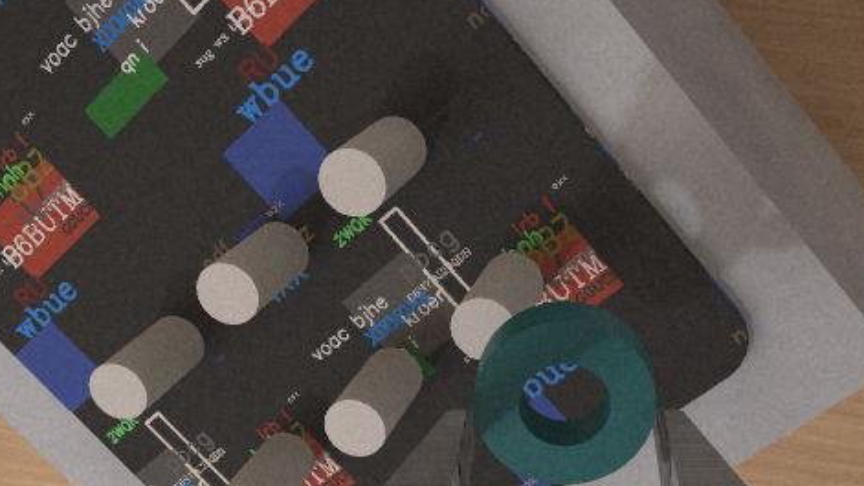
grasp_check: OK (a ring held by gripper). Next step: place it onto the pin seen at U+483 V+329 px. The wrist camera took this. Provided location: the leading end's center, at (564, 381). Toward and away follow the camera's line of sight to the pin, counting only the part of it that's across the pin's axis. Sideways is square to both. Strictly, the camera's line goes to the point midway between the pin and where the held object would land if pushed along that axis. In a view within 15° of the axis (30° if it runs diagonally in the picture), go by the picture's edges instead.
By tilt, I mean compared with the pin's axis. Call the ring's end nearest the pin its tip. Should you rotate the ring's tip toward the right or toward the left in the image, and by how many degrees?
Toward the right, 9°

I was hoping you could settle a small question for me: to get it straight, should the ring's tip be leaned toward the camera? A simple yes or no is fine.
Yes

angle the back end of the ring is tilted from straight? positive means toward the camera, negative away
+5°
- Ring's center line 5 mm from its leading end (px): (564, 396)
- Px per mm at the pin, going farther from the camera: 5.7
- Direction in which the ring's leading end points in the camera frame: [0.00, -0.40, 0.92]

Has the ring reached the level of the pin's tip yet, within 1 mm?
No
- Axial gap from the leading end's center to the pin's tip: 9 mm
